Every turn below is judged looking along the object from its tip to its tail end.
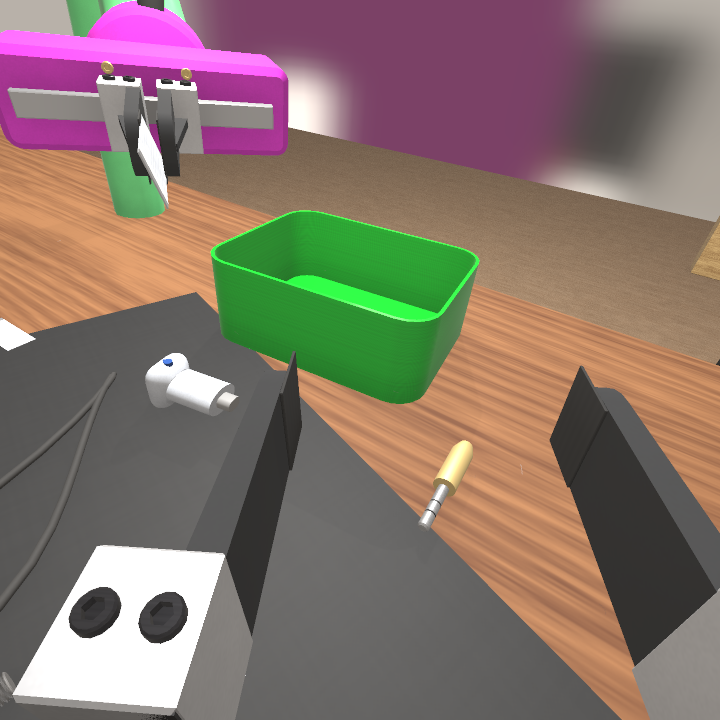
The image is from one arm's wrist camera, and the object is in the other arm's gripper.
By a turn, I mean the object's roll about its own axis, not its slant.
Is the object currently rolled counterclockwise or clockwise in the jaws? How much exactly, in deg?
17.7 degrees counterclockwise

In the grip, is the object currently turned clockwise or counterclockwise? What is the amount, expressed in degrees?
17.7 degrees counterclockwise
